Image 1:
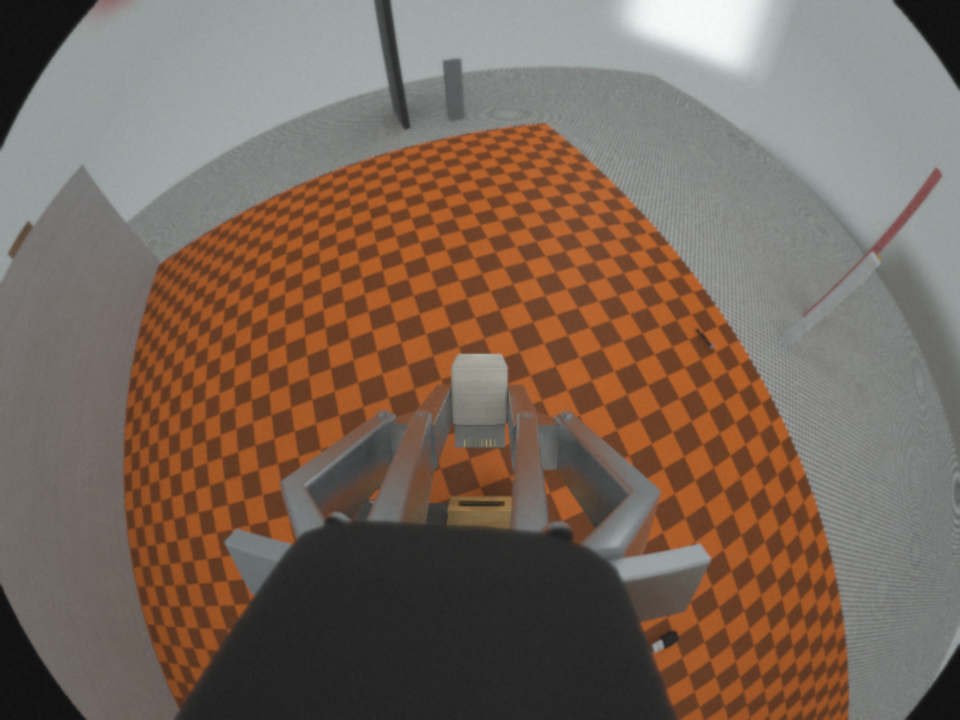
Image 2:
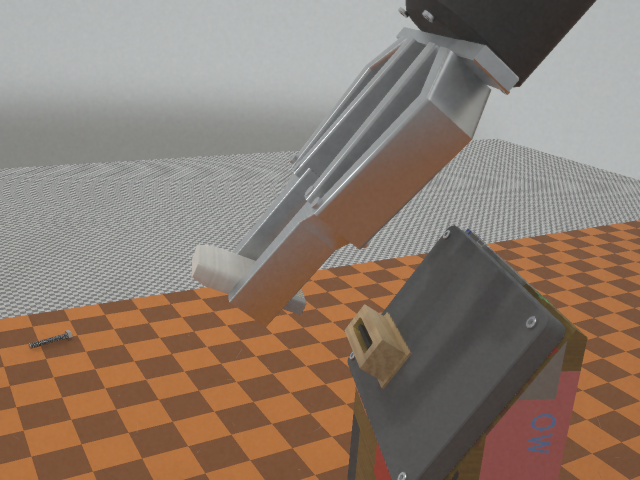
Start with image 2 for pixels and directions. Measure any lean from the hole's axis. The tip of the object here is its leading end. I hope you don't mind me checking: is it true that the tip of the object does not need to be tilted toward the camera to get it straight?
Yes
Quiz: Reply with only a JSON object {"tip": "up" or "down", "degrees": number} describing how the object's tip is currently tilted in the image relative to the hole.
{"tip": "up", "degrees": 11.2}
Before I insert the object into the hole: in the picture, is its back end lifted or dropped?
Dropped
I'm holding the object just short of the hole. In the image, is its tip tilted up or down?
Up
